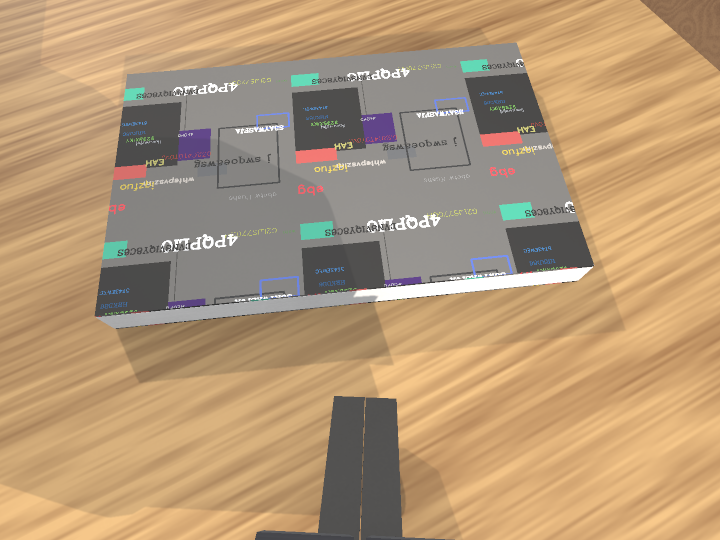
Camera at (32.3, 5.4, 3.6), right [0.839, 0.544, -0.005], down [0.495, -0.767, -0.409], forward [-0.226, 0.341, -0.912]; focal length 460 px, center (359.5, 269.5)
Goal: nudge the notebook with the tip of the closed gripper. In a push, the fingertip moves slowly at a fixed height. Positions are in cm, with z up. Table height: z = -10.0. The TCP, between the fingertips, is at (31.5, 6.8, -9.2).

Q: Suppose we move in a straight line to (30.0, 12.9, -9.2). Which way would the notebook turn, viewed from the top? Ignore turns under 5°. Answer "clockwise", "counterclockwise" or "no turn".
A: counterclockwise
